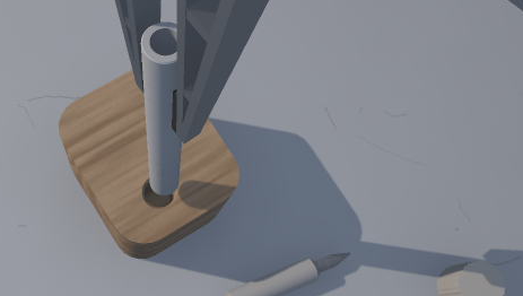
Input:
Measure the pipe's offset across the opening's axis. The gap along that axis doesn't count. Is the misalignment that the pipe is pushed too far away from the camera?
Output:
Yes
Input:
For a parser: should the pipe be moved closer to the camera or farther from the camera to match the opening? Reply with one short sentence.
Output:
It should be moved closer to the camera.
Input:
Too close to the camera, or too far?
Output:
Too far.
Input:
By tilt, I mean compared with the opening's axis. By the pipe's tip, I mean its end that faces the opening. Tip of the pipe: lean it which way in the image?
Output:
Left
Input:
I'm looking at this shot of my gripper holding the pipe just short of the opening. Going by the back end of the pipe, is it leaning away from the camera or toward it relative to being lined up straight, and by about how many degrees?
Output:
Away from the camera, 4.6°
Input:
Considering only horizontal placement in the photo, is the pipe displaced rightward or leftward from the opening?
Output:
It's displaced rightward.
